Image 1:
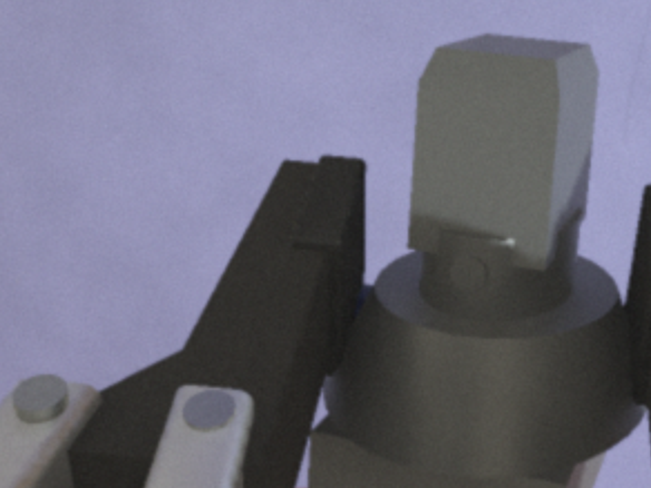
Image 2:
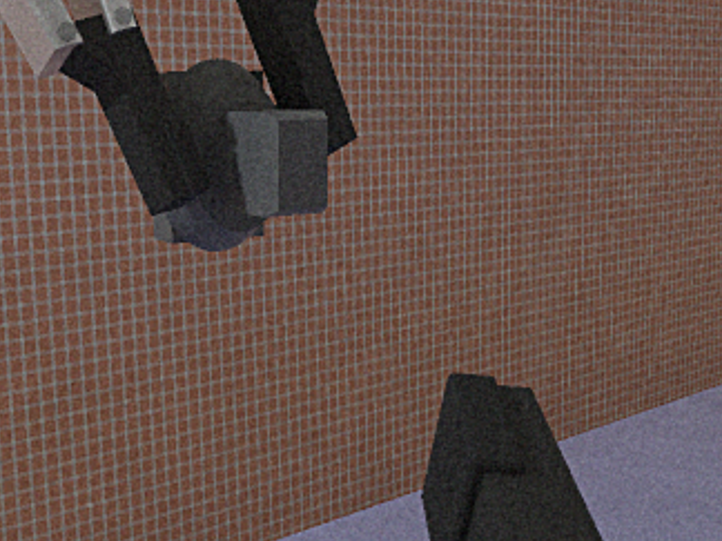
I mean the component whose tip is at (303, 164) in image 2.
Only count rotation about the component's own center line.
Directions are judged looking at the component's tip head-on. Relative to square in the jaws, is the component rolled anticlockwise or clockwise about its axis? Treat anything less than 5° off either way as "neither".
Clockwise

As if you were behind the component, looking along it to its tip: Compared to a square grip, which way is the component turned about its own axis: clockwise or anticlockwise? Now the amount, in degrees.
14° anticlockwise

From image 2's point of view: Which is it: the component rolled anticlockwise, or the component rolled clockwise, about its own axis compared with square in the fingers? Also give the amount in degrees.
14° clockwise

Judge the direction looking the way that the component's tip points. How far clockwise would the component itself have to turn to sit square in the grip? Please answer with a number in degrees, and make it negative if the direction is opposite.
14
